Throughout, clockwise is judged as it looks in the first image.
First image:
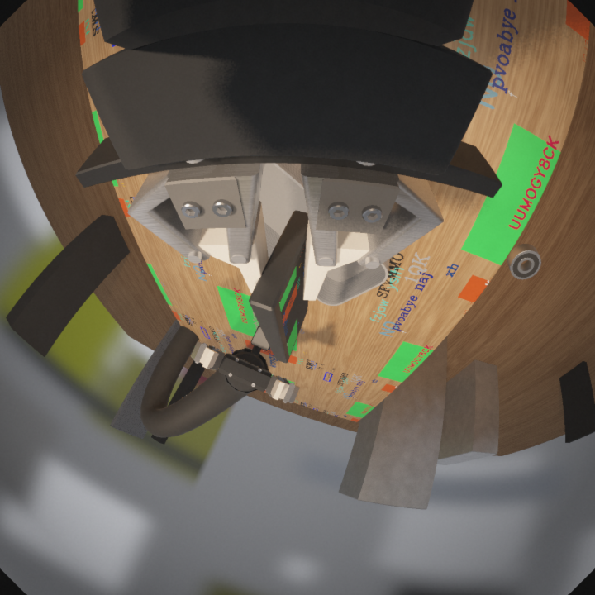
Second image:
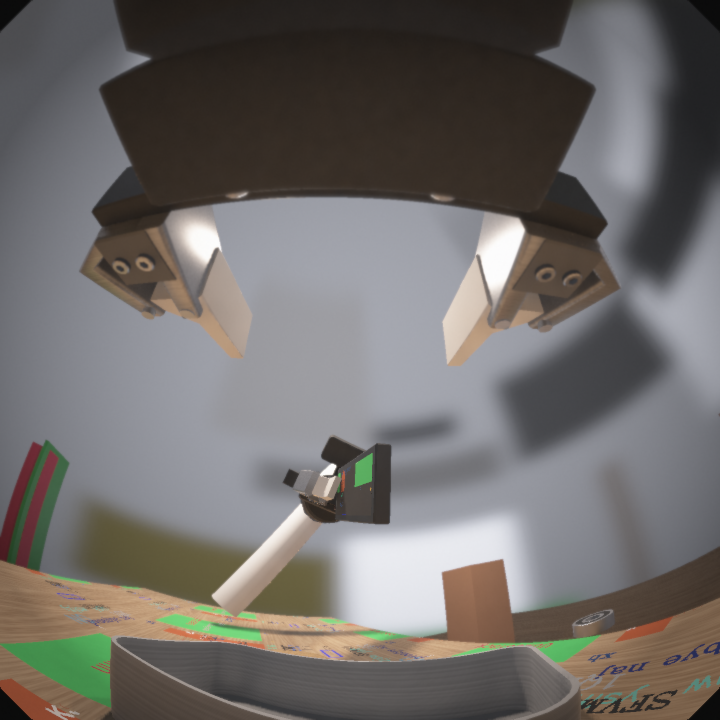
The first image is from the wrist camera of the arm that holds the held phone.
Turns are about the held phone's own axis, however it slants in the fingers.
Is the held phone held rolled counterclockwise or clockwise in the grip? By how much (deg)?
clockwise, 19°

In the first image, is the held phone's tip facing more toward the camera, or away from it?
away

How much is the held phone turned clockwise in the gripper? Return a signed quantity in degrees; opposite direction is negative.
19
